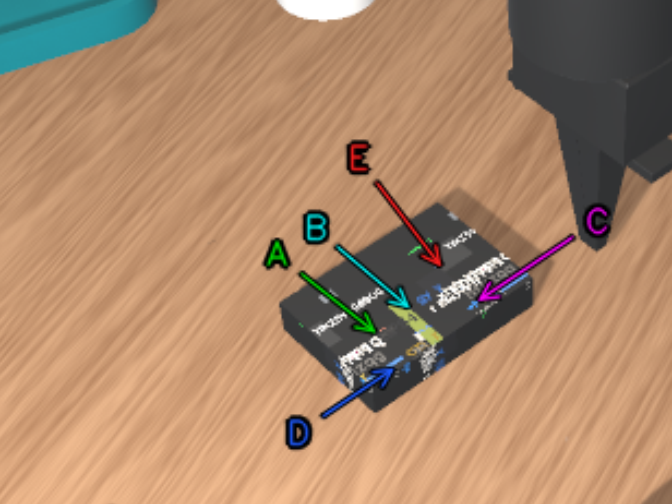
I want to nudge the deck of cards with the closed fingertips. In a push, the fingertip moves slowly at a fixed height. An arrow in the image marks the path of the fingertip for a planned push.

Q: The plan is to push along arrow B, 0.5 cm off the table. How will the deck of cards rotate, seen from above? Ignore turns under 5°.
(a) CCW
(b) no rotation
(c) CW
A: b
